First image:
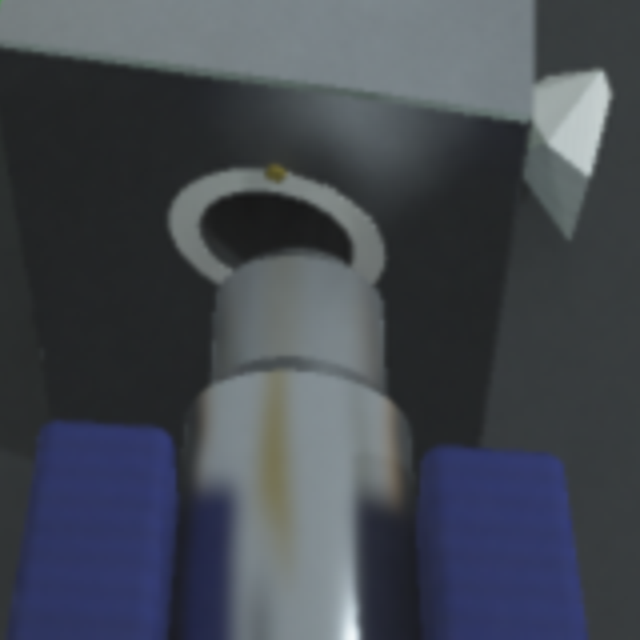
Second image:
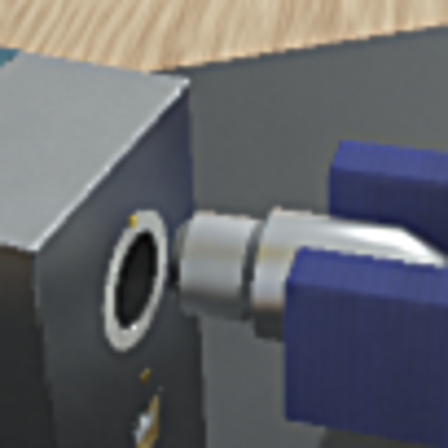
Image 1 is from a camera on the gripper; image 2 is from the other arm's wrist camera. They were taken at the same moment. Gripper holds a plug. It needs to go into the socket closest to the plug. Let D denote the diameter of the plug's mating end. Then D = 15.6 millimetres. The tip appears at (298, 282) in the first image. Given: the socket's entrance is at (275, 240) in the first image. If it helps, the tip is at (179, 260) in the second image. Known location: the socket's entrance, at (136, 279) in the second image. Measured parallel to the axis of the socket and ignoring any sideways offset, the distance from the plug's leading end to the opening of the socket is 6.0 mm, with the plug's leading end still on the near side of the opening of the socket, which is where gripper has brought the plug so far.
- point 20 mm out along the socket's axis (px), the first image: (241, 439)
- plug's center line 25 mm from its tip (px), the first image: (295, 571)
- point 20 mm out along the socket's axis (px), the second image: (257, 307)
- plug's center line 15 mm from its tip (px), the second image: (274, 274)
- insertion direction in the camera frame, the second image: [-0.91, -0.15, 0.38]
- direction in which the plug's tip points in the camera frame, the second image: [-0.96, -0.11, 0.27]
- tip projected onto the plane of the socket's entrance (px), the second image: (144, 252)
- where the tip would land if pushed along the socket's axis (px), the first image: (307, 227)

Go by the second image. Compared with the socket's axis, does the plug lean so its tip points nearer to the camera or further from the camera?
nearer

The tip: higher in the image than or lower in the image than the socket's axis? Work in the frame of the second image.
higher

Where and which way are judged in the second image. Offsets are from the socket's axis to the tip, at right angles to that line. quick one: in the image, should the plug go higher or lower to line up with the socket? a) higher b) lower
b

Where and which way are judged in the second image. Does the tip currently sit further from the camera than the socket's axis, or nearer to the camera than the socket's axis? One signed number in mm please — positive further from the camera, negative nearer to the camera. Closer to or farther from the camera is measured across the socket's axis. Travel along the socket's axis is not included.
1

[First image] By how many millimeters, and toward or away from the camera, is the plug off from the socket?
3 mm toward the camera.

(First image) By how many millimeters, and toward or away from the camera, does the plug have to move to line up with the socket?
3 mm away from the camera.
